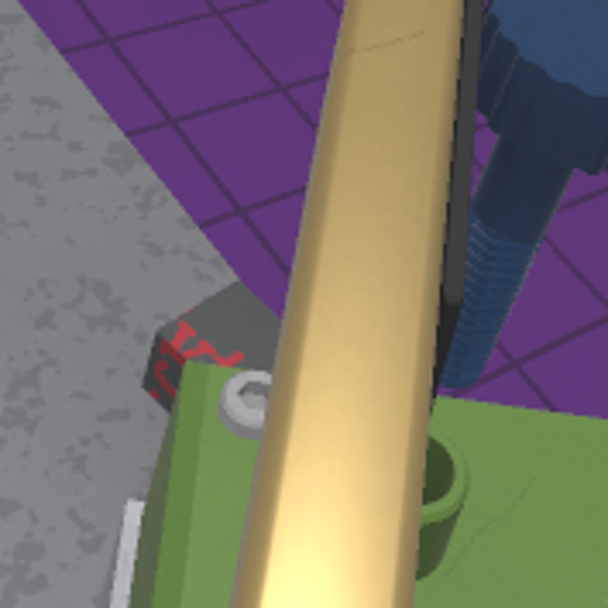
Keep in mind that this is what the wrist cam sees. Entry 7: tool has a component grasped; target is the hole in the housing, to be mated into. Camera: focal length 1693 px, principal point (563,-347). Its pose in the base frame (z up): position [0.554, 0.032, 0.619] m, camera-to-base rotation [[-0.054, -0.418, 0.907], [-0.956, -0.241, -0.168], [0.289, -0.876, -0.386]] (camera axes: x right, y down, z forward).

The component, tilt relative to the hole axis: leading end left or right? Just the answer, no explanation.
Left
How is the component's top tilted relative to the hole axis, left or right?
Right
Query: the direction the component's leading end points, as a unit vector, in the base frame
[-0.04, 0.07, -1.00]
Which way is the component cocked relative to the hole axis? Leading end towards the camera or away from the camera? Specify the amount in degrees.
Towards, 3.2°
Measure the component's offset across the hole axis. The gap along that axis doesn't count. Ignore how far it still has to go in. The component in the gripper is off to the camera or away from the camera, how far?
Away from the camera, 2.8 mm.
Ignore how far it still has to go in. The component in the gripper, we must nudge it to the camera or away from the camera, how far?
To the camera, 2.8 mm.
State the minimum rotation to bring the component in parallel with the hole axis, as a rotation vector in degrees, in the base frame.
[-4, -2, 0]
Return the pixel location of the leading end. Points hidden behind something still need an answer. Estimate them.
(444,358)
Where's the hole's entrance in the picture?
(413,466)
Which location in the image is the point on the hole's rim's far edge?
(425,434)
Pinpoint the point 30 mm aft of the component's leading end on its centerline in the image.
(590,32)
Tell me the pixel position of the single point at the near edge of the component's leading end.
(434,385)
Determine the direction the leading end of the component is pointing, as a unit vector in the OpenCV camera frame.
[-0.35, 0.87, 0.34]
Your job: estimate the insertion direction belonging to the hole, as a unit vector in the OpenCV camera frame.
[-0.29, 0.88, 0.39]
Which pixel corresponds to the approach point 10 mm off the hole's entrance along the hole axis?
(449,370)
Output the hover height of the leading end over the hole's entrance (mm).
8.1 mm
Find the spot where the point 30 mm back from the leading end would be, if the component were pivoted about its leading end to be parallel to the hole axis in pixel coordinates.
(562,35)
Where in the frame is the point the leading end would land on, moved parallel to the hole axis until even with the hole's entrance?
(416,434)
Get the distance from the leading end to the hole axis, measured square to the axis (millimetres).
2.8 mm
